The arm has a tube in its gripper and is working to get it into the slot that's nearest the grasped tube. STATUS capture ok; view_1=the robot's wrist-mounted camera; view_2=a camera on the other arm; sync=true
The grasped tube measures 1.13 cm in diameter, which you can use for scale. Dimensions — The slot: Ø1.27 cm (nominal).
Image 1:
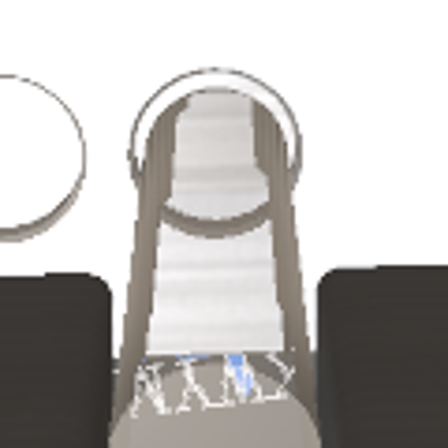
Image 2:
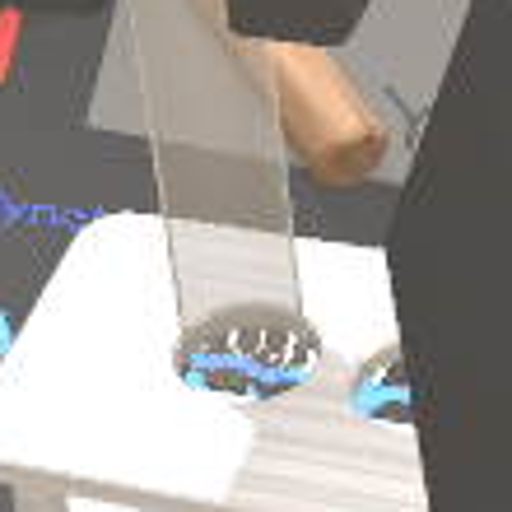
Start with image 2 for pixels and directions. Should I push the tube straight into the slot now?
Yes. It's lined up and straight, so slide it straight in.
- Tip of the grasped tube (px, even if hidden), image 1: (215,154)
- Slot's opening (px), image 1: (215,153)
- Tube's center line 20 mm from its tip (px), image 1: (215,246)
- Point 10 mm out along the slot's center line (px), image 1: (214,196)
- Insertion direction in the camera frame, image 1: [-0.05, -0.10, 0.99]
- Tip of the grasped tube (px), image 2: (245,349)
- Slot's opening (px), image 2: (246,351)
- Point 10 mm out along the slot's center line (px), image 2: (235,270)
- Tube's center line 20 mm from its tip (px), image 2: (222,185)
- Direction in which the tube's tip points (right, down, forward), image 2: [0.24, 0.71, 0.67]
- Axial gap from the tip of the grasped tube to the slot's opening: 0.2 mm
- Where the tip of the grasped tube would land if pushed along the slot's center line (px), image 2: (246,351)
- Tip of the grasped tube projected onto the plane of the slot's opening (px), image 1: (216,153)
